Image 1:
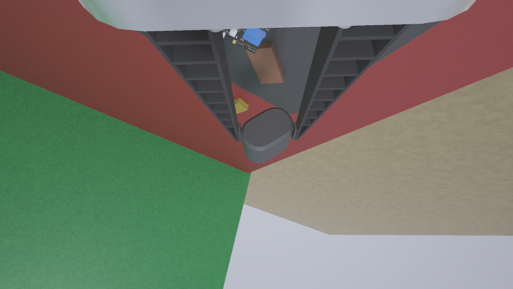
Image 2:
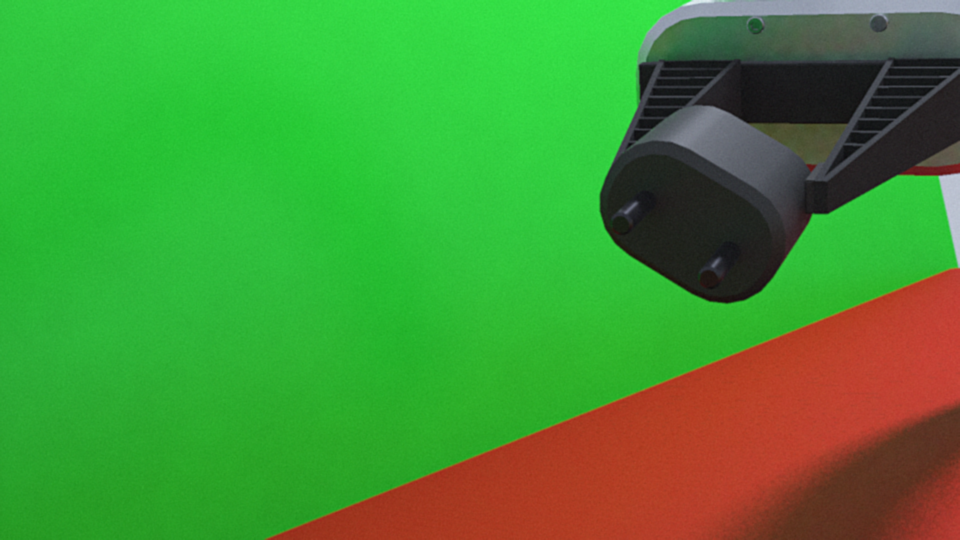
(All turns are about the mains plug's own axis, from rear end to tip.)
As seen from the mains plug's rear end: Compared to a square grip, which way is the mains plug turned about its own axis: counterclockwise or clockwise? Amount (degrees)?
31° counterclockwise
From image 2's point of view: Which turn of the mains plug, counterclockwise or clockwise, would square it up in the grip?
counterclockwise
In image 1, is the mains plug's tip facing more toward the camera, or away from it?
away
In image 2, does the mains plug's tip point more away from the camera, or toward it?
toward
